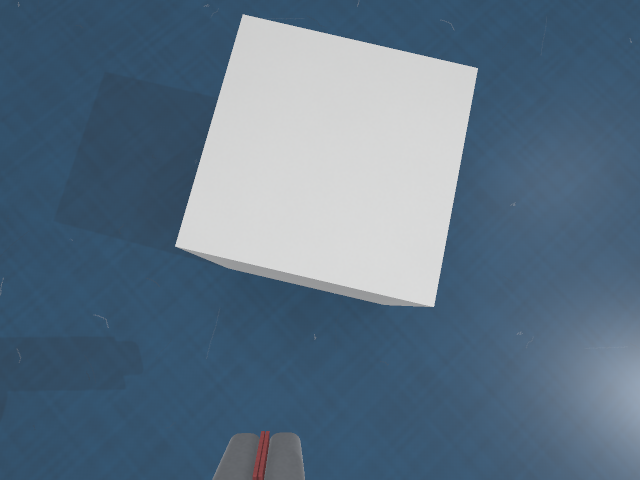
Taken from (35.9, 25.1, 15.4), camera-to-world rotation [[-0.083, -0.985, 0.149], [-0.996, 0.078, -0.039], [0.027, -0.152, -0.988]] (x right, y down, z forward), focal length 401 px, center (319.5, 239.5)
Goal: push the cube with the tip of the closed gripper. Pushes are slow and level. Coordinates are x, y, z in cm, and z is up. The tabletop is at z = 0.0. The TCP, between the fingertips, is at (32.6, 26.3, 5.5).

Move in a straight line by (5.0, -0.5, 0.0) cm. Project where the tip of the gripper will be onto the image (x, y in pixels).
(273, 235)

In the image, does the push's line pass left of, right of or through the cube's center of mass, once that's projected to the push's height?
Left of it

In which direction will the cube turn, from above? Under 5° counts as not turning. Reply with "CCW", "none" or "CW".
CW

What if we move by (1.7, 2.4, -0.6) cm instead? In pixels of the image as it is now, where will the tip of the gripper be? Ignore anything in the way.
(165, 381)

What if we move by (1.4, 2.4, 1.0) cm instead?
(139, 408)

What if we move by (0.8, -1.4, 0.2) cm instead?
(322, 413)

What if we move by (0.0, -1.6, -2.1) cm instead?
(330, 419)

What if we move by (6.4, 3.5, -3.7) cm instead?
(162, 222)
